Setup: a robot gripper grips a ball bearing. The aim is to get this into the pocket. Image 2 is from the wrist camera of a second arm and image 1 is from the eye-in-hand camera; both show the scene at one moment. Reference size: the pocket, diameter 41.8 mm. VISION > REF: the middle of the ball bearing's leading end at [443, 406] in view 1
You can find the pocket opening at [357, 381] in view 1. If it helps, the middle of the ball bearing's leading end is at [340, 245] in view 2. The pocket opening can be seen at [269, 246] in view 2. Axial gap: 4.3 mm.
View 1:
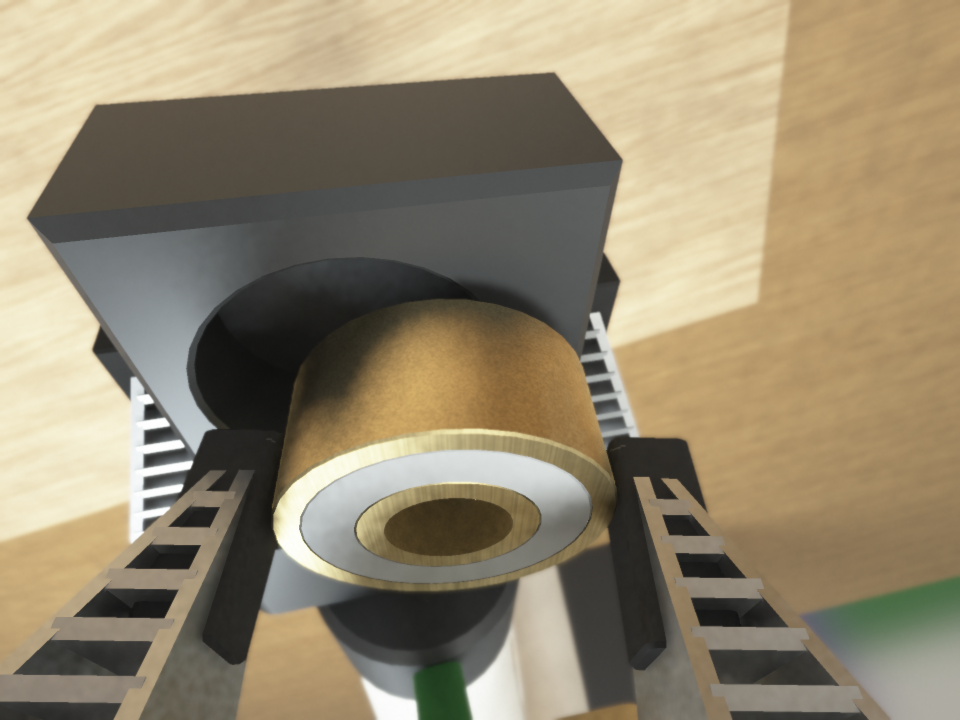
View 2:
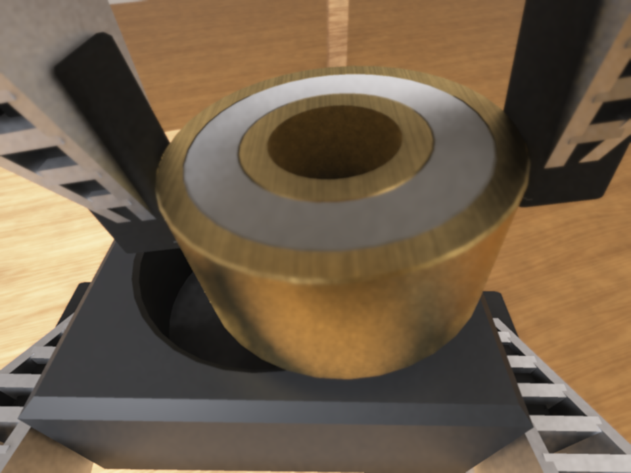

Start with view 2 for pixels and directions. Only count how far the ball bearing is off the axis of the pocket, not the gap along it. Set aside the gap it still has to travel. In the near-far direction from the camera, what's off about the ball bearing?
It's too near the camera.
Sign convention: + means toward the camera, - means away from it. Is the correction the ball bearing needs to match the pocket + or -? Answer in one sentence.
The correction is -.
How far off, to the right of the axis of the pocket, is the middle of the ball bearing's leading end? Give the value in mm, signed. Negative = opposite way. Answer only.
11.5
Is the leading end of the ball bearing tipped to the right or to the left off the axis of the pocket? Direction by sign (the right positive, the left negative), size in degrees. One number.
7
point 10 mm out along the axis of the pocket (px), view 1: [361, 439]
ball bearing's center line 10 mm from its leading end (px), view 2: [337, 195]
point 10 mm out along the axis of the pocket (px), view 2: [265, 201]
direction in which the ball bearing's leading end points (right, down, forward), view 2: [0.09, 0.68, 0.72]
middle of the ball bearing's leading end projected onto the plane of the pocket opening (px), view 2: [338, 263]
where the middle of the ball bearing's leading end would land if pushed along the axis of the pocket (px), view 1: [438, 384]
